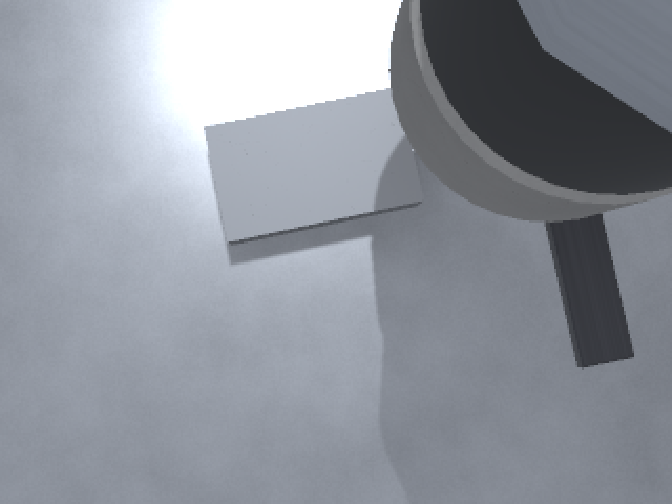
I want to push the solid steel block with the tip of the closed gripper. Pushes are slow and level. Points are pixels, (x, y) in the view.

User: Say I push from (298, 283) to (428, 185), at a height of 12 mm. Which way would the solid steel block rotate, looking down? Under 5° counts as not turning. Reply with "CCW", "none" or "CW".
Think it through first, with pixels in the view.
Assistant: In the view, it goes mostly right.
The center of mass is at (313, 167).
The push's line passes below the center of mass.
Pushing right, below the center of mass, turns it counterclockwise.
Answer: CCW
